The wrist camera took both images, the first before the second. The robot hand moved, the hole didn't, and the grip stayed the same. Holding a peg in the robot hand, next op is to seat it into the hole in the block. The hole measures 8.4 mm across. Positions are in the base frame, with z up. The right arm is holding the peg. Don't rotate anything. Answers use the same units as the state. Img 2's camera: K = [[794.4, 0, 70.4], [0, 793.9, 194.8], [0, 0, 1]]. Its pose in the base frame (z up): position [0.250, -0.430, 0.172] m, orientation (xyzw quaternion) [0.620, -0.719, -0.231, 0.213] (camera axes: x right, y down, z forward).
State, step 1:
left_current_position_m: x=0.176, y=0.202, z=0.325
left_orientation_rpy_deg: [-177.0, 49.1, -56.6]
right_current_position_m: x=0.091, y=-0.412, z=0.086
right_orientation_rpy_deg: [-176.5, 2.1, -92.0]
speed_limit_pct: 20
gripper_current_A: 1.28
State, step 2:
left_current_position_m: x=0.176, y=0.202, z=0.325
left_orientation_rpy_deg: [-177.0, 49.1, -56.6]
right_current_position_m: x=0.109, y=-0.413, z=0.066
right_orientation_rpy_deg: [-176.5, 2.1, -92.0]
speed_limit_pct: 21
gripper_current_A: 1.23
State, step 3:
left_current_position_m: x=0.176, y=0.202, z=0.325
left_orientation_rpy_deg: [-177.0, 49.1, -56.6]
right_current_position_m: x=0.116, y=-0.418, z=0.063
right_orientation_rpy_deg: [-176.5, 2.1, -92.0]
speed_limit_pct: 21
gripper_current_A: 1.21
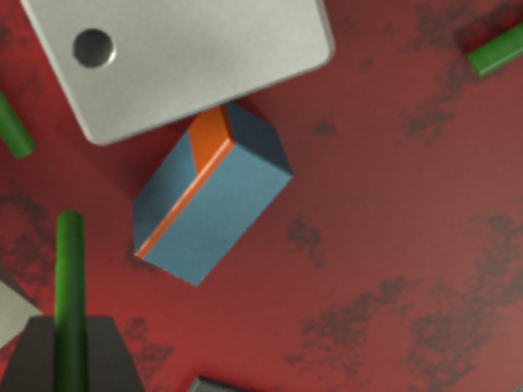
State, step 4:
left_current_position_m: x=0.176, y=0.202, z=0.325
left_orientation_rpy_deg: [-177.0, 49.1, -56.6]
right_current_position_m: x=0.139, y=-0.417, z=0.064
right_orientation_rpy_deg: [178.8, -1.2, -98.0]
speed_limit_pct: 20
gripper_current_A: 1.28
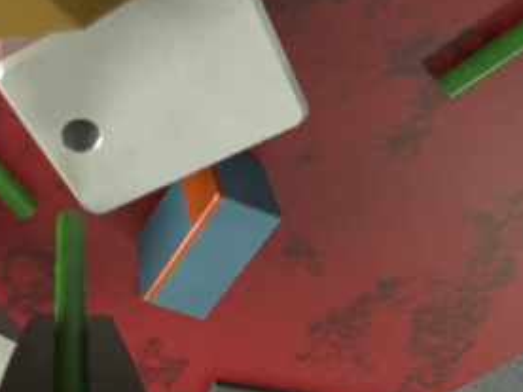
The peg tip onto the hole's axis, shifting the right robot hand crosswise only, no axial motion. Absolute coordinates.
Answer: x=0.160, y=-0.422, z=0.064
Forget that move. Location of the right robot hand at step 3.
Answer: x=0.116, y=-0.418, z=0.063
